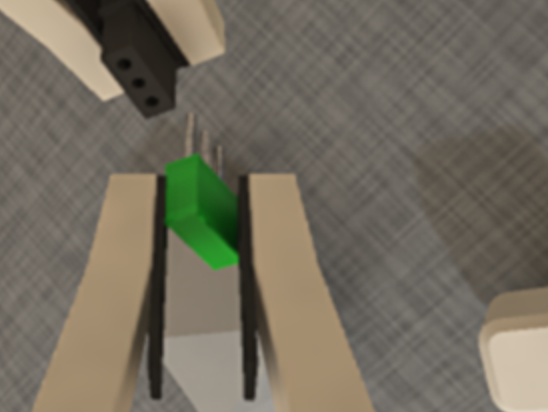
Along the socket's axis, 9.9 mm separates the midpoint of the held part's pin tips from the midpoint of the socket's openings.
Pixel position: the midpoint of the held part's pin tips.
(205, 133)

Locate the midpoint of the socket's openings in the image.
(138, 84)

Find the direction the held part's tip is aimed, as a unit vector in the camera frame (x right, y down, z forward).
[0.02, -0.78, 0.62]

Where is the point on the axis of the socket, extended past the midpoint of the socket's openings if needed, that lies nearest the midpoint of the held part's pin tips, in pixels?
(135, 121)

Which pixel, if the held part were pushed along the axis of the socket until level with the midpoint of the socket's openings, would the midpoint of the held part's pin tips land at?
(205, 95)

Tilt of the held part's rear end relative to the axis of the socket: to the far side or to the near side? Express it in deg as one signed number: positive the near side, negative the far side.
-4

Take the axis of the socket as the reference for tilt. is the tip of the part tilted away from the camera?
no

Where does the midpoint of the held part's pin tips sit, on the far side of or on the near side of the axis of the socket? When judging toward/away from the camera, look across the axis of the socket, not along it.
Far side

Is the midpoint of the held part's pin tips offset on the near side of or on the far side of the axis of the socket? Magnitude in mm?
Far side, 2.3 mm

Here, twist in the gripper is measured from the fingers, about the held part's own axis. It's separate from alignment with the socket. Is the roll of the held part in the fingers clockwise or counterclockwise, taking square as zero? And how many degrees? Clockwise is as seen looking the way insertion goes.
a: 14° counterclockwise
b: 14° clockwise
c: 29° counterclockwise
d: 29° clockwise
c

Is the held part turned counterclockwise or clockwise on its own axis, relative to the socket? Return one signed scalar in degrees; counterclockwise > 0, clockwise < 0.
3

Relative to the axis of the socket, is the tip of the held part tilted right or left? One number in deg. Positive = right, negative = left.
0

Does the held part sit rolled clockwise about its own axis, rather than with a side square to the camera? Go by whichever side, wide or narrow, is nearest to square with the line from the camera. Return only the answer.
No

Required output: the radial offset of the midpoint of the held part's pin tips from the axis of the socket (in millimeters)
12.6 mm
